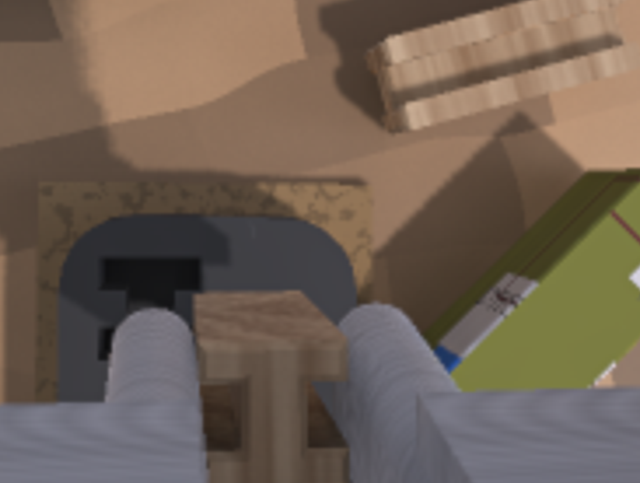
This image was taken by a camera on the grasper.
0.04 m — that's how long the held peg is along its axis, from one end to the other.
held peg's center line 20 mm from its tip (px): (259, 375)
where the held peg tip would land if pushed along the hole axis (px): (241, 330)
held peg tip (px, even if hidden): (248, 345)
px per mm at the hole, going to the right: 6.5

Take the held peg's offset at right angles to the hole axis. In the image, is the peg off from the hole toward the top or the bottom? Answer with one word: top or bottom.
bottom

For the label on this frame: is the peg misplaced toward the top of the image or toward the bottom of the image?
Bottom
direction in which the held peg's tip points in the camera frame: [-0.02, 0.02, 1.00]
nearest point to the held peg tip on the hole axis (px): (146, 321)
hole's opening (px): (149, 308)
